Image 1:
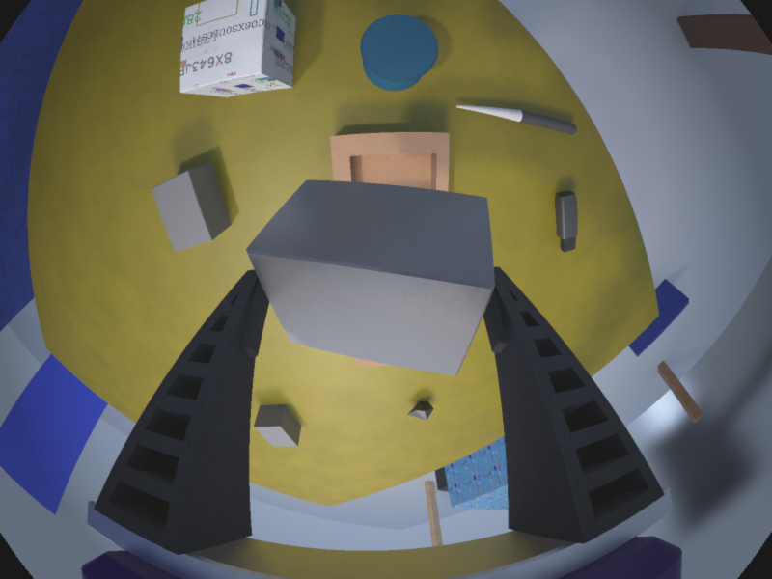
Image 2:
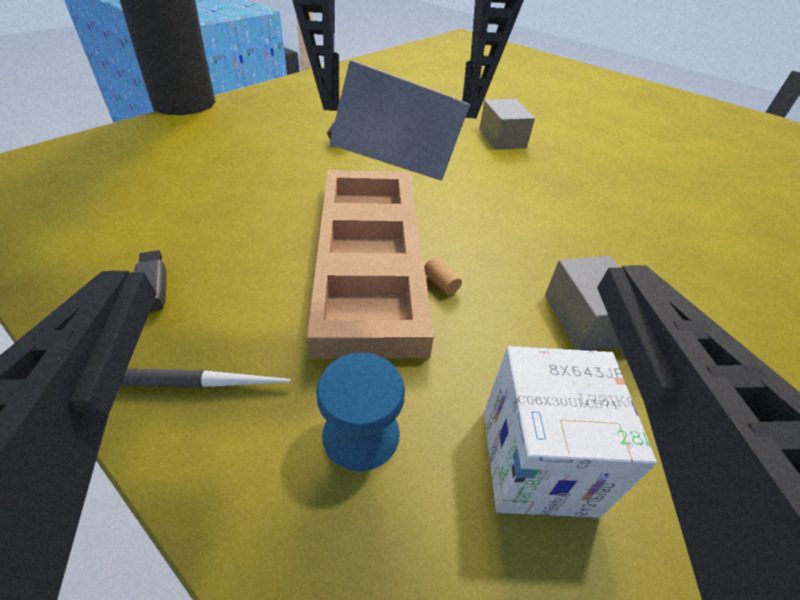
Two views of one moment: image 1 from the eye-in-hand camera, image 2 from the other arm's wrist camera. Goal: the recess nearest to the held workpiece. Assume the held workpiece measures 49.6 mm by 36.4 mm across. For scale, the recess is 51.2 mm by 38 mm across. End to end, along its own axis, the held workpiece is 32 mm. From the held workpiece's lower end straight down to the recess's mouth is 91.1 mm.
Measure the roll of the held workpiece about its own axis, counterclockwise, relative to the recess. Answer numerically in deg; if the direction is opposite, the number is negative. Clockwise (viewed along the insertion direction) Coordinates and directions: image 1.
-2.6
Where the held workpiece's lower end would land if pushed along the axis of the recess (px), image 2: (380, 298)
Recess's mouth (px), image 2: (368, 296)
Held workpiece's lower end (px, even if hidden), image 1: (392, 237)
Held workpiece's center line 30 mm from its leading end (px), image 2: (406, 85)
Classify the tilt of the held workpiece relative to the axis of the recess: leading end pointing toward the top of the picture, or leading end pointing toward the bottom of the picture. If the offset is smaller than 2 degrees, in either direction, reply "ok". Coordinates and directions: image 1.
Up
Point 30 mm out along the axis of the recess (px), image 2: (368, 257)
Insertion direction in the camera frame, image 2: [-0.06, 0.71, 0.70]
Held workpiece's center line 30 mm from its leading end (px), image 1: (365, 317)
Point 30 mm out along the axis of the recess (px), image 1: (398, 195)
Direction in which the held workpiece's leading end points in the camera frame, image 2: [-0.31, 0.84, 0.44]
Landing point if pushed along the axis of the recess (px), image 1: (382, 182)
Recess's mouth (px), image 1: (394, 184)
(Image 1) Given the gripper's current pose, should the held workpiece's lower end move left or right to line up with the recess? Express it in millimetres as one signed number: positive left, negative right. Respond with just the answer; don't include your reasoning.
-7.0
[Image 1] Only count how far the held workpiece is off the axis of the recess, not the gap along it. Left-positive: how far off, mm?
7.0 mm
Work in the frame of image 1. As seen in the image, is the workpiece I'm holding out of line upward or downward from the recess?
upward
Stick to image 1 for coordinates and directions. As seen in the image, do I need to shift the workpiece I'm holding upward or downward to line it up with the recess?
downward
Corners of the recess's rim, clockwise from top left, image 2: (327, 275), (408, 275), (413, 319), (323, 319)
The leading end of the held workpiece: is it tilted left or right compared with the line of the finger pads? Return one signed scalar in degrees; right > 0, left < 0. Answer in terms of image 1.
15.1
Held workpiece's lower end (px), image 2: (385, 155)
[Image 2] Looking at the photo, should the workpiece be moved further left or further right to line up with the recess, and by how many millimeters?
Further left, 7.0 mm
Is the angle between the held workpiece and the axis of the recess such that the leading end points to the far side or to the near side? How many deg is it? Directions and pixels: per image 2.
Near side, 16.8 degrees
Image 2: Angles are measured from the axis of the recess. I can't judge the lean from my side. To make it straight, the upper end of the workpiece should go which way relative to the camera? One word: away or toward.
toward
